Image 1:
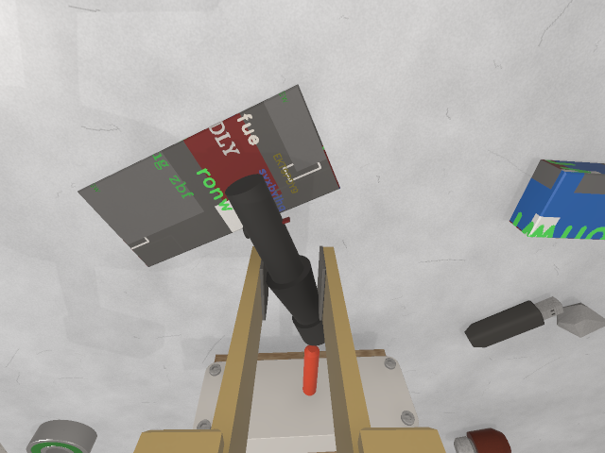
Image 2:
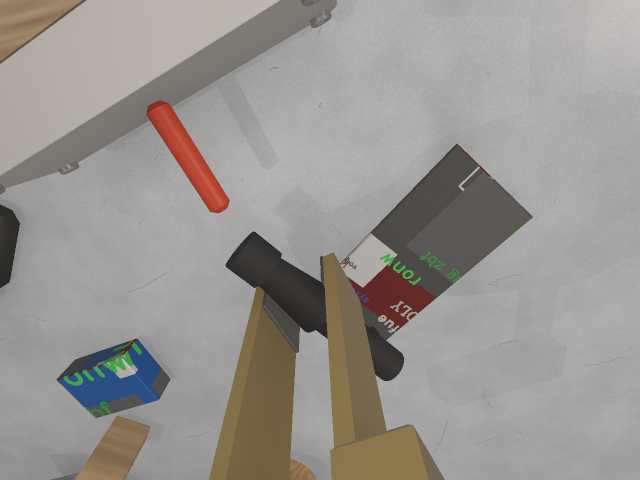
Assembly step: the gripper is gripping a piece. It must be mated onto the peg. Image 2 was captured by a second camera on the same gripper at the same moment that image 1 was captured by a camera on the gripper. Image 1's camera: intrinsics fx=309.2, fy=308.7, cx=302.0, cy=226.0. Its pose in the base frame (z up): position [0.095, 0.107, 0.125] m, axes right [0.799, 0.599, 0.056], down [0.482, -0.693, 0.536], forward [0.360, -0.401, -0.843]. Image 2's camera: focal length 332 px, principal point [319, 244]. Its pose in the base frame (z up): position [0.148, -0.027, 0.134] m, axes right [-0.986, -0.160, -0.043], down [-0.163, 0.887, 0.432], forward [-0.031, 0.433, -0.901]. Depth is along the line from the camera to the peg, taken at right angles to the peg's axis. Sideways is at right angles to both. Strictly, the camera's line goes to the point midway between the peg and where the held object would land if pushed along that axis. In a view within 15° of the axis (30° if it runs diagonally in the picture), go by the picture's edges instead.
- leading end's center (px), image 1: [317, 330]
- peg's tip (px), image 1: [312, 348]
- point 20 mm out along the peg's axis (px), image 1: [314, 319]
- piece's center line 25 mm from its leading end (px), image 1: [298, 291]
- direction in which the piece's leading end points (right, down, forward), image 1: [0.34, 0.79, 0.51]
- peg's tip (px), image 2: [222, 210]
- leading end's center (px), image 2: [239, 248]
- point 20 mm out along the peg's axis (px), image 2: [254, 260]
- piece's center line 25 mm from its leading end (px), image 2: [296, 292]
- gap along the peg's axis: 13.5 mm
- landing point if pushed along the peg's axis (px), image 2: [216, 213]
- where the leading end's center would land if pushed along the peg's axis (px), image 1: [316, 350]
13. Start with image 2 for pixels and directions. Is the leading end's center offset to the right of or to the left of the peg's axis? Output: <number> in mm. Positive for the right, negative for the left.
-2.1
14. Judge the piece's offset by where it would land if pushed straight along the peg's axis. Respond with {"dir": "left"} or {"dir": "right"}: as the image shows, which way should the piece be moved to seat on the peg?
{"dir": "right"}
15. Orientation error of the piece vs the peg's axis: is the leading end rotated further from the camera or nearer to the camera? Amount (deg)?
further, 9 deg
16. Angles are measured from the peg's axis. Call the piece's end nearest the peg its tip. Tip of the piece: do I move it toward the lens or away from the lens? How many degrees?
Toward the lens, 9°
